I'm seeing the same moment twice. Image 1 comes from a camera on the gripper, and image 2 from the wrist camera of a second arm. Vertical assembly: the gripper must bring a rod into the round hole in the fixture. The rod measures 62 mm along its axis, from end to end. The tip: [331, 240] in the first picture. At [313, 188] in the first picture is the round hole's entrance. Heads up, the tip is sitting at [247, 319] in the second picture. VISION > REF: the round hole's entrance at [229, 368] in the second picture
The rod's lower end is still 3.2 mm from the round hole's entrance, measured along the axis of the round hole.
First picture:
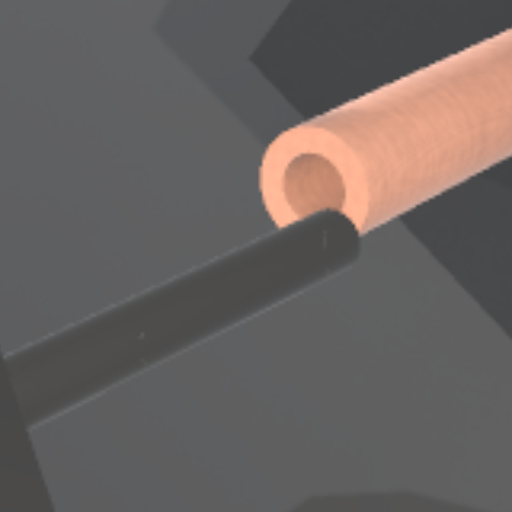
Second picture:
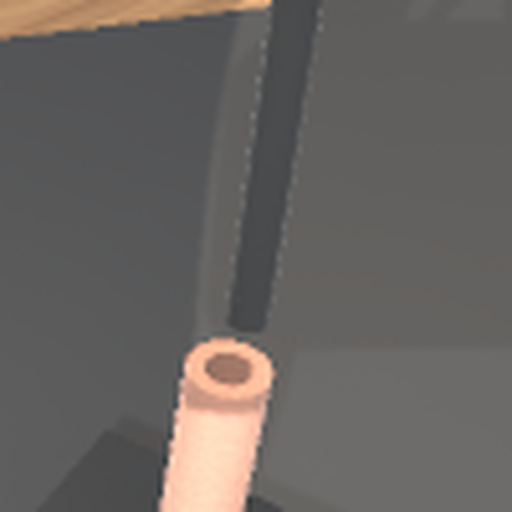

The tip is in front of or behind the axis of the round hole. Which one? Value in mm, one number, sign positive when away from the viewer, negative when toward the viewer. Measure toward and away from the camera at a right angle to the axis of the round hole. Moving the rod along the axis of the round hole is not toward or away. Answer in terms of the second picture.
4

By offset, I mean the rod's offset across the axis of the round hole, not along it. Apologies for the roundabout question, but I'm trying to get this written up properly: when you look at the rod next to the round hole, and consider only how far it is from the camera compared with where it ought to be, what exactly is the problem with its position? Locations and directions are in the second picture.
It's too far from the camera
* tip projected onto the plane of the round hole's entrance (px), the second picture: [242, 344]
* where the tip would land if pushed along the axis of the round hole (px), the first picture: [358, 226]
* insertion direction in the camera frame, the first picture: [0.68, -0.35, 0.65]
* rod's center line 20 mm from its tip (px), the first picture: [148, 329]
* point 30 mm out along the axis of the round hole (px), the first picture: [25, 330]

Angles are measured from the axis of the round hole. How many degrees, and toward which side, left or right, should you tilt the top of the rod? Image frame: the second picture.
2 degrees, right

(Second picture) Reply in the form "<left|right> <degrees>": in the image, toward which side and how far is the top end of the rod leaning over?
left 2
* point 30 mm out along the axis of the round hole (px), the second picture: [280, 103]
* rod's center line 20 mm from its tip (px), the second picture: [274, 146]

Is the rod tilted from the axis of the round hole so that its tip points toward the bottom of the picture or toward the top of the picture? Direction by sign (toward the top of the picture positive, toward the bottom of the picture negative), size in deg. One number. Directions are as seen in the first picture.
-1

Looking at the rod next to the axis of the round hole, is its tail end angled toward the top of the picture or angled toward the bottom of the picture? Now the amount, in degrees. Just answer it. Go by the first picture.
1° up

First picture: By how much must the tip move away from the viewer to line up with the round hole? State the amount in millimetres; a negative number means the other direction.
2

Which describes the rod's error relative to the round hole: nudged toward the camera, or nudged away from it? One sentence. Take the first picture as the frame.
It's nudged toward the camera.
